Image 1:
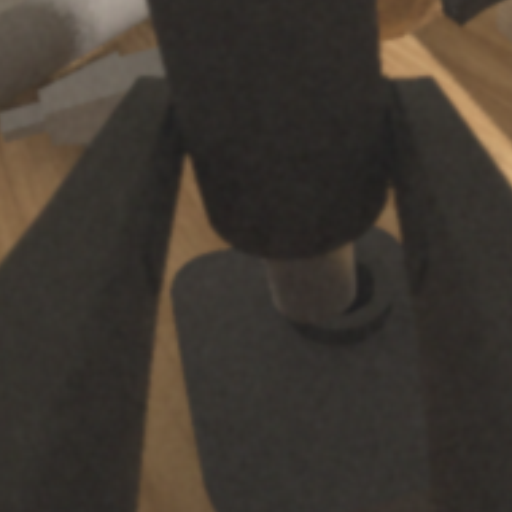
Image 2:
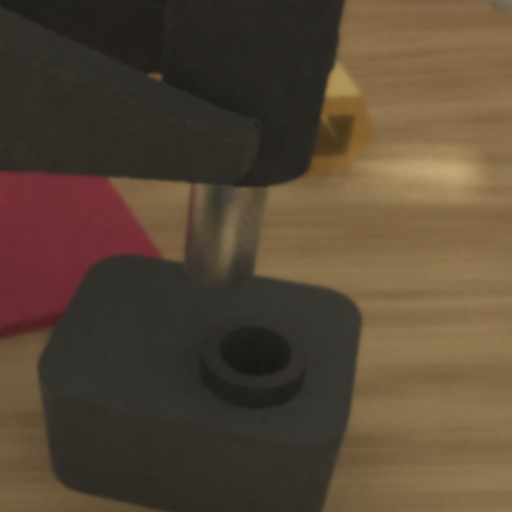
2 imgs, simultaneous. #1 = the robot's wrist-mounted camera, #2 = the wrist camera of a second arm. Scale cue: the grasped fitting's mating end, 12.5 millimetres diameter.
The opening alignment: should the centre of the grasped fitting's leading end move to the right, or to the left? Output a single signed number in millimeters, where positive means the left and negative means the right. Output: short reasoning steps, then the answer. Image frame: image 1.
Tip at (314, 291), opening at (337, 284)
Gap along the axis ≈ 11.1 mm
Pushed straight in, it lands at (315, 333)
Its miss has a component of 22.3 px to the left
Scale that way ≈ 6.08 px/mm
Offset = 22.3 / 6.08 = 3.7 mm
So: -3.7
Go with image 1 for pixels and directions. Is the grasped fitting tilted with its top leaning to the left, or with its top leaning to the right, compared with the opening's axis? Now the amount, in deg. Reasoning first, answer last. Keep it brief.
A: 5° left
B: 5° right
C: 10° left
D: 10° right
Tip at (314, 291)
30 mm back along its center line: (286, 135)
If it were straight, that would be at (309, 135)
The difference has a component of 22.8 px to the left
At about 8.42 px/mm, that's 22.8 / 8.42 = 2.7 mm
Its top leans asin(2.7 / 30) = 5° that way, so its tip points to the right
So: A
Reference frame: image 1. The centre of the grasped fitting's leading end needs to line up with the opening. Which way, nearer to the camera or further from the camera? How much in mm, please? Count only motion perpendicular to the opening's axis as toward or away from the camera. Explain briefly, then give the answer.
Image 1: tip at (314, 291), opening at (337, 284)
Image 2: tip at (218, 269), opening at (255, 350)
Let g be the gap along the axis, d the offset away from image 1's camera, and s the offset to the right in image 1
s ≈ -3.7 mm
In image 1 it looks -1.1 mm out along the axis: 0.62 g + 0.78 d + 0.02 s = -1.1
In image 2 it looks 12.9 mm out along the axis: 0.75 g - 0.23 d - 0.62 s = 12.9
Solving: g = 11.0 mm, d = -10.1 mm
So: further, 10.1 mm
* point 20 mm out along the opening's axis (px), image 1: (338, 202)
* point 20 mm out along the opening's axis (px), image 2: (268, 255)
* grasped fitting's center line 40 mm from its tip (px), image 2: (252, 17)
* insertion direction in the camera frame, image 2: [-0.03, 0.68, 0.74]
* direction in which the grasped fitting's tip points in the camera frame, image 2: [-0.08, 0.73, 0.68]
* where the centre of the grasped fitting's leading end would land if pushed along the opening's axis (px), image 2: (214, 319)
